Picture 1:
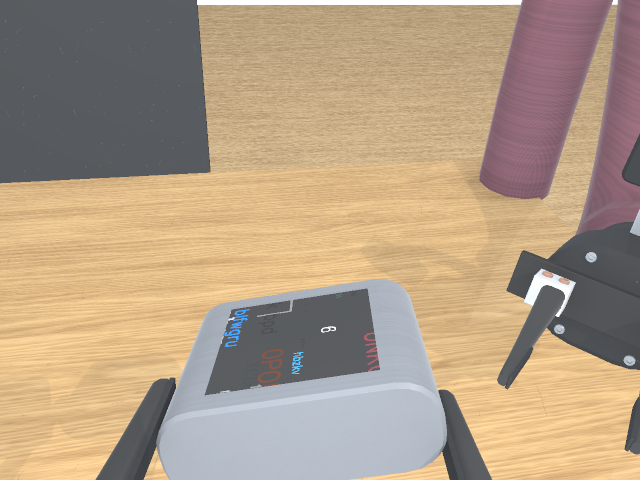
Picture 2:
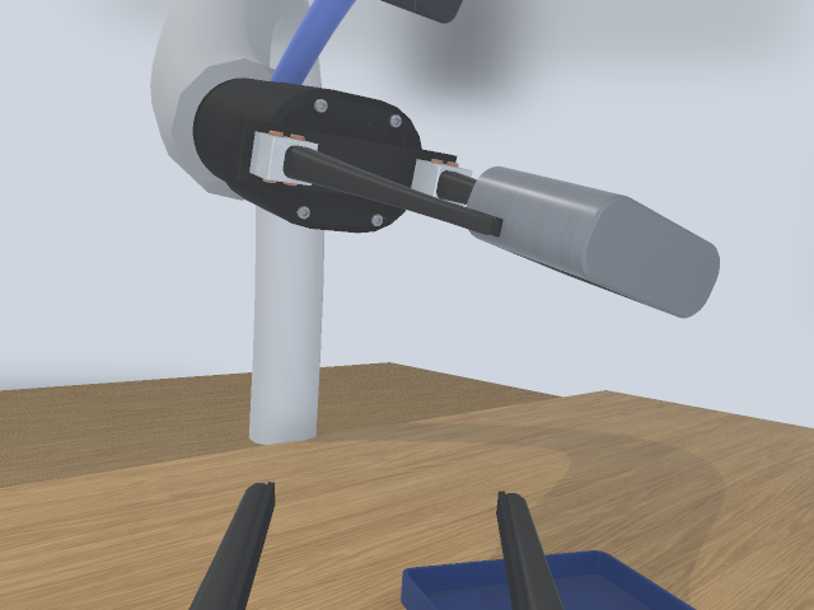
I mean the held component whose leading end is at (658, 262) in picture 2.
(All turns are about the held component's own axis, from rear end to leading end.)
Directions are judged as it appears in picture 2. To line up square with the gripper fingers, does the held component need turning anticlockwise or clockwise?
anticlockwise
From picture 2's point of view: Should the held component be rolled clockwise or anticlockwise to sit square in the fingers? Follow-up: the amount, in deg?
13° anticlockwise
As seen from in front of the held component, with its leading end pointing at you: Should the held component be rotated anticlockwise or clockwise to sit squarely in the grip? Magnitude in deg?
13° anticlockwise
